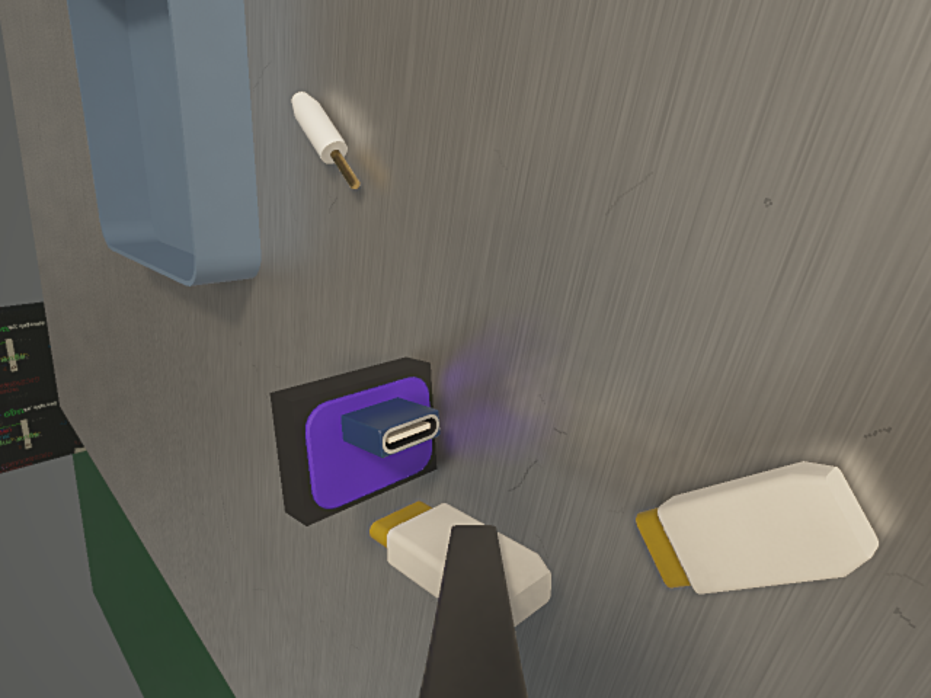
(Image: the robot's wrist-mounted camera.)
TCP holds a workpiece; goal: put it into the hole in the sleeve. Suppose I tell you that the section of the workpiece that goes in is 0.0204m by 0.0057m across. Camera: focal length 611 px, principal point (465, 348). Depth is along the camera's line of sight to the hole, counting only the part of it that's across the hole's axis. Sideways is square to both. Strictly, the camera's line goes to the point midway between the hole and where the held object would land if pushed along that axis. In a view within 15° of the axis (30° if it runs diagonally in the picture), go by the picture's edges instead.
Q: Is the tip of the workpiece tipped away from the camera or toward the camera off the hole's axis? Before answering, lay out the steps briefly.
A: If it were straight, the workpiece would be seen about 45° from end-on
It's seen about 47° from end-on
Its rear end leans 47 - 45 = 2° away from the camera, so its tip points toward the camera
So: Toward

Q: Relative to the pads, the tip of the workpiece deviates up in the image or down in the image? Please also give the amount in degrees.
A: 0°

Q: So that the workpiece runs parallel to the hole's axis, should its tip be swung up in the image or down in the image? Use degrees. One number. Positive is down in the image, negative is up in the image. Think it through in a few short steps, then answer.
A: Tip at (397, 518)
50 mm back along its center line: (525, 600)
If it were straight, that would be at (526, 588)
The difference has a component of 10.8 px down in the image
At about 4.36 px/mm, that's 10.8 / 4.36 = 2.5 mm
Its rear end leans asin(2.5 / 50) = 3° that way, so its tip points up in the image
So: 3
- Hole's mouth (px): (411, 433)
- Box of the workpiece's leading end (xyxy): [369, 500, 423, 538]
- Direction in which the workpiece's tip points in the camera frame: [-0.70, -0.20, 0.69]
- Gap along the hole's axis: 7.2 mm
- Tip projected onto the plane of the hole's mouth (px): (382, 511)
